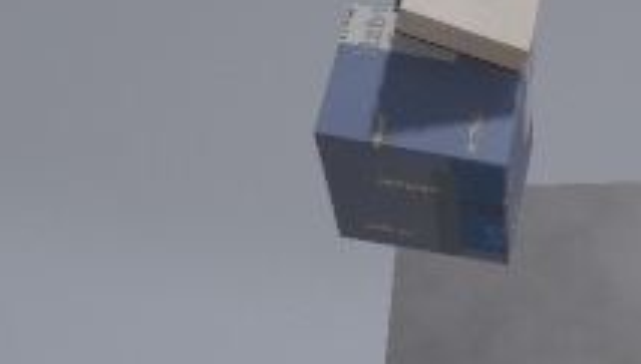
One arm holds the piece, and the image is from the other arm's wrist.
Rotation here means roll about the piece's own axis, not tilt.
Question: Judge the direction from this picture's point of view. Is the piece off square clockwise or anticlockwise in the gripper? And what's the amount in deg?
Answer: Anticlockwise, 15°
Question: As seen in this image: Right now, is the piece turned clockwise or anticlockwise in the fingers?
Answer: Anticlockwise
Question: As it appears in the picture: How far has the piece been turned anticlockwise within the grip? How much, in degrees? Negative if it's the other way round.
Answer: 15
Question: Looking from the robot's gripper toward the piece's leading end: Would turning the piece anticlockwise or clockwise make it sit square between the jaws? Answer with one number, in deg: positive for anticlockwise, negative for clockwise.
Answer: 15
